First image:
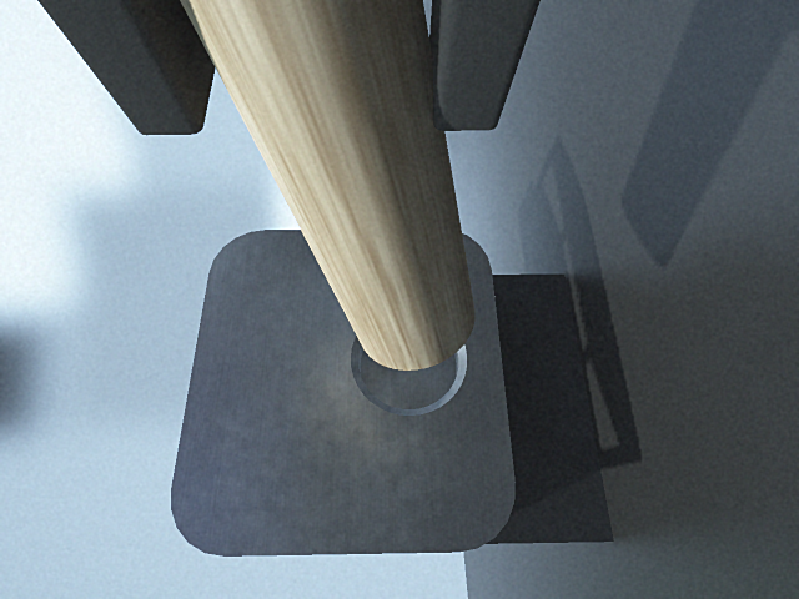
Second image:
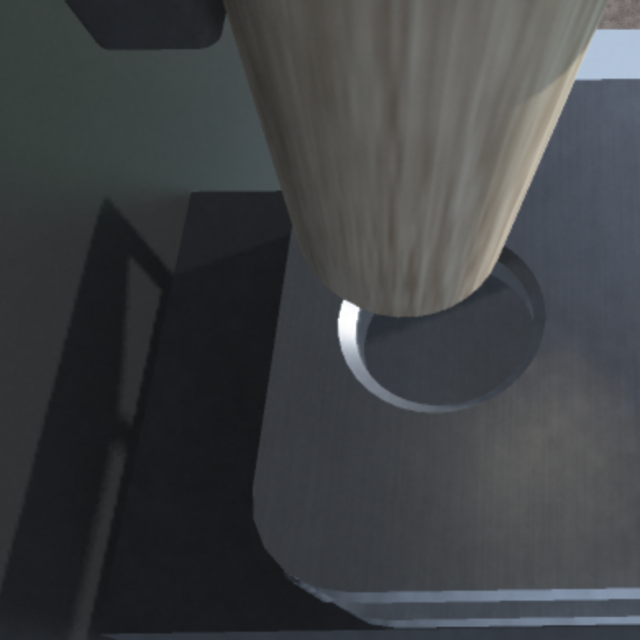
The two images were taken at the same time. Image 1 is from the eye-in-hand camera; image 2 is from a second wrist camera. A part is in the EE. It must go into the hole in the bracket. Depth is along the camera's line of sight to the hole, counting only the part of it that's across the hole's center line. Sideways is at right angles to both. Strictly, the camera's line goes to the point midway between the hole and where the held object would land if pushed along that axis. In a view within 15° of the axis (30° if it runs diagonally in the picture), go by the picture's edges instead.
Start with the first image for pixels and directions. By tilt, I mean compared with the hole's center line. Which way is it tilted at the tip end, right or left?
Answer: right
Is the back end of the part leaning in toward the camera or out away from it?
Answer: away
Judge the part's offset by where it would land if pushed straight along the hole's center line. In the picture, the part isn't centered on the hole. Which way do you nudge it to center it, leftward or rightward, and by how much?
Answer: Leftward, 0.8 mm
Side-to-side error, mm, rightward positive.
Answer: 0.8 mm
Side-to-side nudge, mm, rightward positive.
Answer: -0.8 mm
